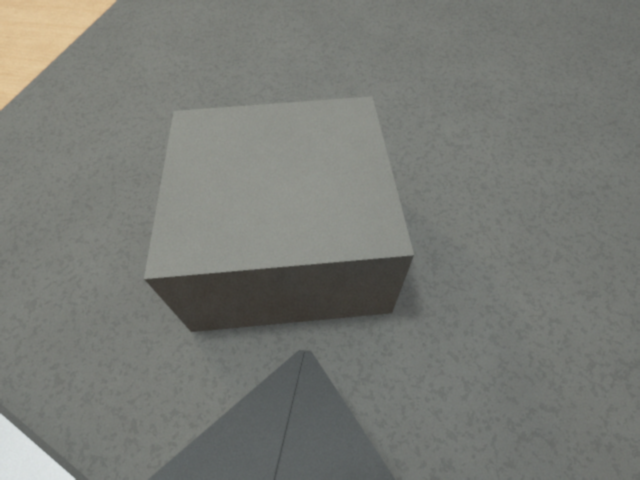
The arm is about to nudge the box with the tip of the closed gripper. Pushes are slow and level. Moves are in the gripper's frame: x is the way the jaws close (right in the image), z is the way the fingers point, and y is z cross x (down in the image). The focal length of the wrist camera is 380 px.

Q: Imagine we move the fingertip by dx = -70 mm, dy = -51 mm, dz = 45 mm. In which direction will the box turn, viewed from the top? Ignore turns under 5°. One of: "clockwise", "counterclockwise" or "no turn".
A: clockwise
